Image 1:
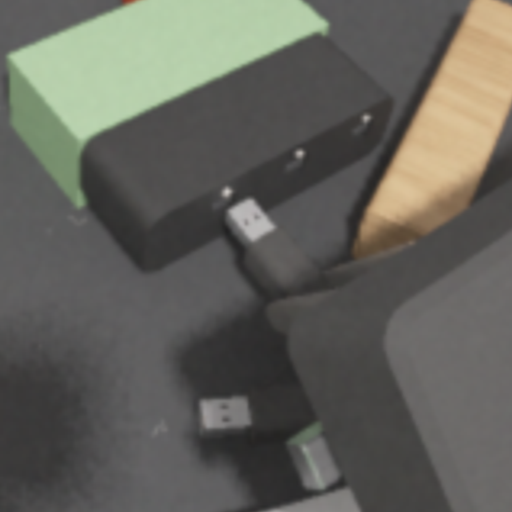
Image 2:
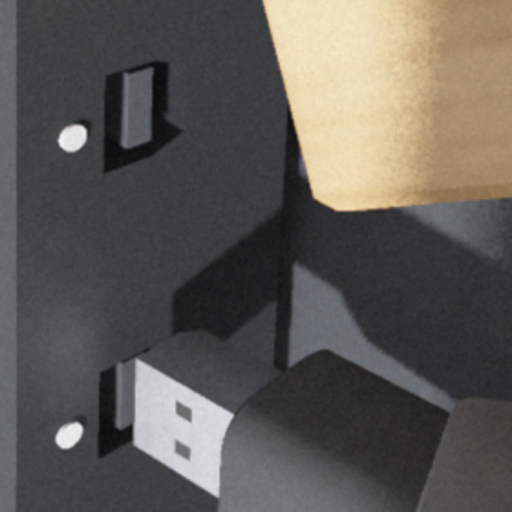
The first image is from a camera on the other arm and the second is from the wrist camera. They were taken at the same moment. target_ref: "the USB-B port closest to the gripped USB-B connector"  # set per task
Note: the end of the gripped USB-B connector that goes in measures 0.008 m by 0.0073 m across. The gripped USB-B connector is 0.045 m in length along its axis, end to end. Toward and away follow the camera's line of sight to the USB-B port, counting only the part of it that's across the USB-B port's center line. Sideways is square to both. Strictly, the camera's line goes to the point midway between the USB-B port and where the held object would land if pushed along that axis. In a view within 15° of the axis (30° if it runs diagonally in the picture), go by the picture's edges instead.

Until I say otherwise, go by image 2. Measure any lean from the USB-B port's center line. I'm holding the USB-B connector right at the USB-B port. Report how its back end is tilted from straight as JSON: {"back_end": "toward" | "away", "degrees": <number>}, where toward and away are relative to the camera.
{"back_end": "away", "degrees": 4}

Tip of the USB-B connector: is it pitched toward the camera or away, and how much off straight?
Toward, 4°

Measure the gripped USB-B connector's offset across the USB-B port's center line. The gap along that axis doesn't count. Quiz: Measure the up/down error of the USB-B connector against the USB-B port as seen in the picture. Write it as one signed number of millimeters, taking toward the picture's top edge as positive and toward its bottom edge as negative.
+2.4 mm

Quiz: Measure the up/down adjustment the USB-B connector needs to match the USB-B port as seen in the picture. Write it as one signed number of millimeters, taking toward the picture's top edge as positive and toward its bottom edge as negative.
-2.4 mm

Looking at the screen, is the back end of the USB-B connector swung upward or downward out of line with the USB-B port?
upward
